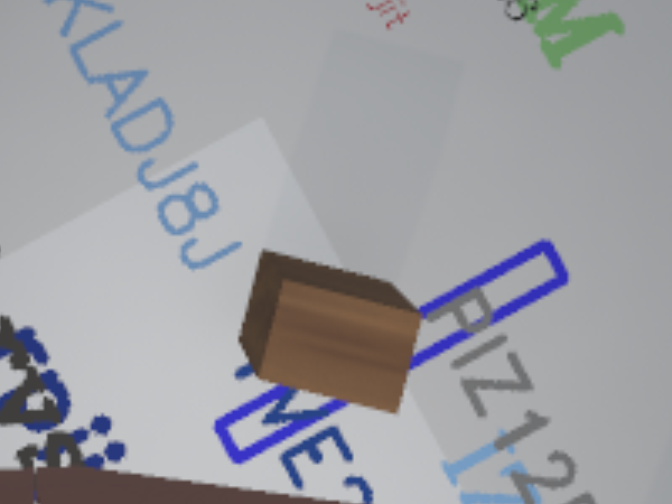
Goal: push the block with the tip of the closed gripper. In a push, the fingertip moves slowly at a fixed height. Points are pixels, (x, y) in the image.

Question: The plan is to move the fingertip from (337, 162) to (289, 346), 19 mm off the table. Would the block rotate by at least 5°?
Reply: Yes
